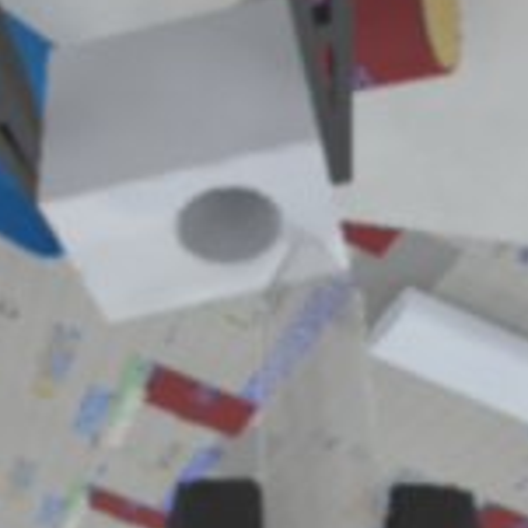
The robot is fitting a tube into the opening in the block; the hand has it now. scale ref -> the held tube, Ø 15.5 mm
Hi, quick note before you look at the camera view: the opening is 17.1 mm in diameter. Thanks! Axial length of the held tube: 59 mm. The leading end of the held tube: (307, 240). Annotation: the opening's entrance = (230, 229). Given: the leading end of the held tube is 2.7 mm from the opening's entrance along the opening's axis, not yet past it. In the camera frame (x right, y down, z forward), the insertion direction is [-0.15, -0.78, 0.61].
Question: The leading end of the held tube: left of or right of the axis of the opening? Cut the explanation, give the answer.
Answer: right

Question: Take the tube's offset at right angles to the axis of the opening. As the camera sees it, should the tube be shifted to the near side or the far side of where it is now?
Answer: the near side

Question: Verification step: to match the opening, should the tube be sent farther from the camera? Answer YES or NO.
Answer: NO

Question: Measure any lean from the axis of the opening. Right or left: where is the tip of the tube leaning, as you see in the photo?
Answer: right

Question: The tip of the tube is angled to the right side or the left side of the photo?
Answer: It is angled to the right side.
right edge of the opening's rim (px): (283, 221)
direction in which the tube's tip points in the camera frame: [-0.05, -0.78, 0.63]
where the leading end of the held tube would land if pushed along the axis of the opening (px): (305, 229)
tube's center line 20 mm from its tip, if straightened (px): (325, 337)
